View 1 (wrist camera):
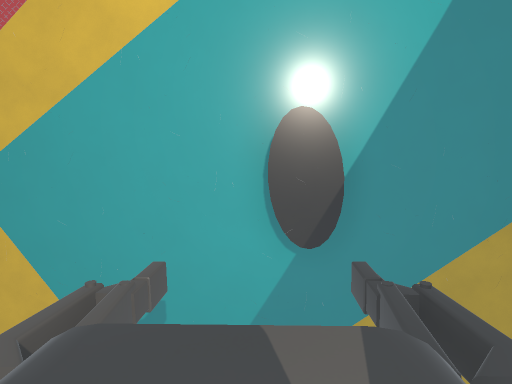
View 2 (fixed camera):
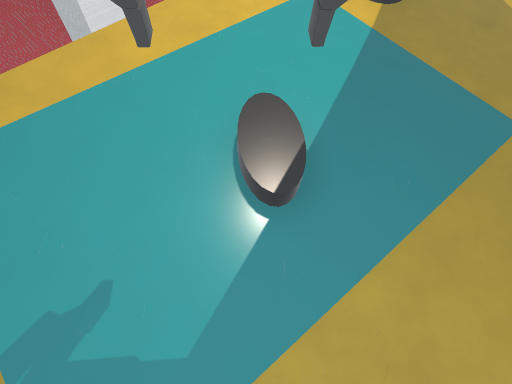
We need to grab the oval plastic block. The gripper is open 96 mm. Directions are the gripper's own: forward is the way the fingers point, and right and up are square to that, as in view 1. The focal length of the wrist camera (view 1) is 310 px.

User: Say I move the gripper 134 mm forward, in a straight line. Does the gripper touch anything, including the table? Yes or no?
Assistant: No

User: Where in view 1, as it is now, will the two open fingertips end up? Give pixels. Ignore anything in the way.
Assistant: (214, 223) and (315, 222)

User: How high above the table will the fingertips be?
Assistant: 40 mm

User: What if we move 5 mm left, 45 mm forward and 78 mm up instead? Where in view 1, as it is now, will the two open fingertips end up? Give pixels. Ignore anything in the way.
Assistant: (177, 134) and (326, 131)

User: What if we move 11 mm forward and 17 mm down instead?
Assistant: (175, 298) and (345, 299)

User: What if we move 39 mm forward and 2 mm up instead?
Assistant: (187, 250) and (335, 250)

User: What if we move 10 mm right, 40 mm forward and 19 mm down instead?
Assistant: (204, 280) and (351, 281)
